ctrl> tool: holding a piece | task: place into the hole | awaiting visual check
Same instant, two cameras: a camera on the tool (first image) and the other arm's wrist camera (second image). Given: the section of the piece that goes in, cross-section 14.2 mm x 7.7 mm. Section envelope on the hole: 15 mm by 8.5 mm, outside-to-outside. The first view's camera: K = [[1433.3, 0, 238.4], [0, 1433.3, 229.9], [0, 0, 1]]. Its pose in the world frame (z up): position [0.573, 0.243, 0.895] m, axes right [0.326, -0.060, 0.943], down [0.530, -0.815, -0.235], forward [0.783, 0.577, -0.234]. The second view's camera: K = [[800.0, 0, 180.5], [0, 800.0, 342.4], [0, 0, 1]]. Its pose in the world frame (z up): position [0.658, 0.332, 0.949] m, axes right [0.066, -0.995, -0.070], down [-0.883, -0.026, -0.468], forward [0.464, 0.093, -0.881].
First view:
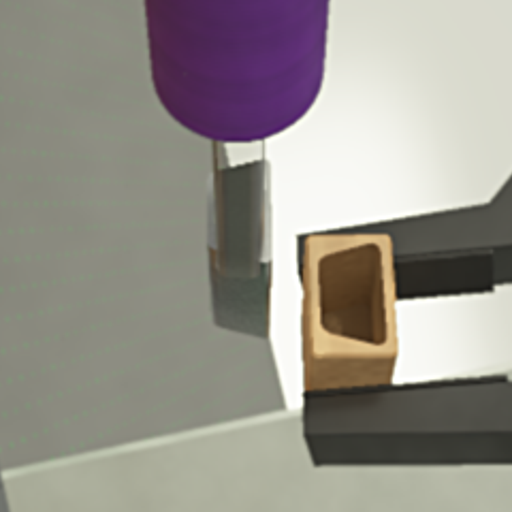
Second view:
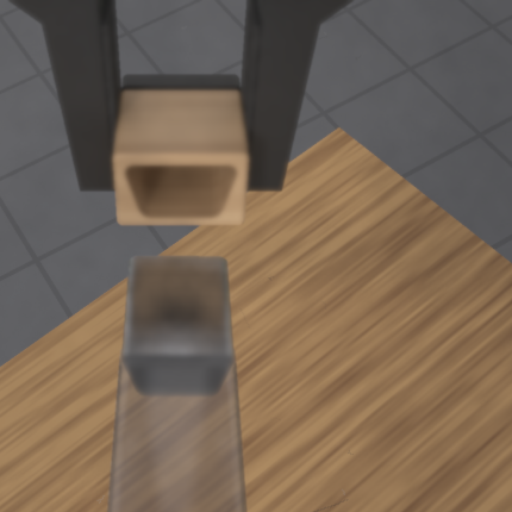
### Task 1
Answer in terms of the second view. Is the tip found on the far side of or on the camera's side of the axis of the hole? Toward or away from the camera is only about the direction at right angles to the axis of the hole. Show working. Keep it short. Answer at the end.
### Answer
The second view: tip at (178,275), hole at (180,192)
The first view: tip at (240,291), hole at (351,293)
Let g be the gap along the axis, d the offset away from the second view's camera, and s the offset to the right in the second view
s ≈ -0.4 mm
In the second view it looks 12.1 mm out along the axis: 0.54 g + 0.84 d = 12.1
In the first view it looks -14.2 mm across the axis (right is positive): -0.99 d + 0.17 s = -14.2
Solving: g = 0.2 mm, d = 14.3 mm
Answer: far side
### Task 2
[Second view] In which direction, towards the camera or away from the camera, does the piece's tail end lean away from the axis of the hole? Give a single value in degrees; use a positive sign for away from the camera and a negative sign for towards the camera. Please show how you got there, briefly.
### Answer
If it were straight, the piece would be seen about 39° from end-on
It's seen about 39° from end-on
Its tail end leans 39 - 39 = 0°
Answer: 0
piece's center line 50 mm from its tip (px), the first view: (237,55)
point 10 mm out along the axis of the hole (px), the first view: (356,255)
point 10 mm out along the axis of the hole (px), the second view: (180,235)
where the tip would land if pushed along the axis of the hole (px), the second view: (178,275)
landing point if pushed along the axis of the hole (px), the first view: (240,292)
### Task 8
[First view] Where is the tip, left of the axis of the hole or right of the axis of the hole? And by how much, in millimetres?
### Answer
left, 14.3 mm
